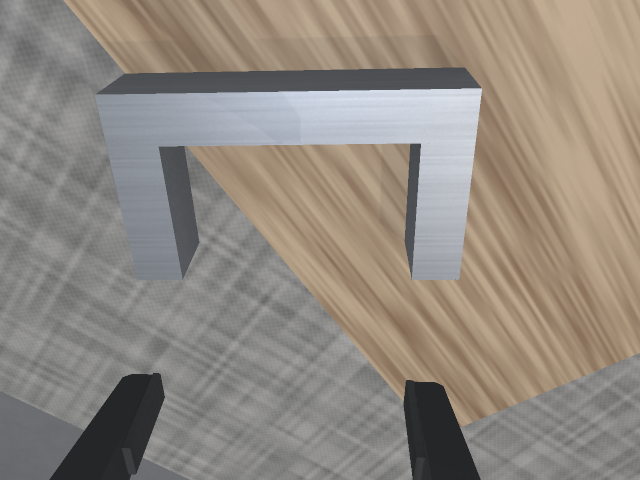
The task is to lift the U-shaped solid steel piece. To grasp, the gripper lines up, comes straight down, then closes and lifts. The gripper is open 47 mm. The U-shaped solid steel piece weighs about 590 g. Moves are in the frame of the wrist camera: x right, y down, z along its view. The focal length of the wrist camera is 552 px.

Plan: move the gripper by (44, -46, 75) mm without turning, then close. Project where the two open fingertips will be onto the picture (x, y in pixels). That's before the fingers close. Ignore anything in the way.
(360, 185) and (503, 188)

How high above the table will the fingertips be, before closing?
8 mm

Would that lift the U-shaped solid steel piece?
Yes.
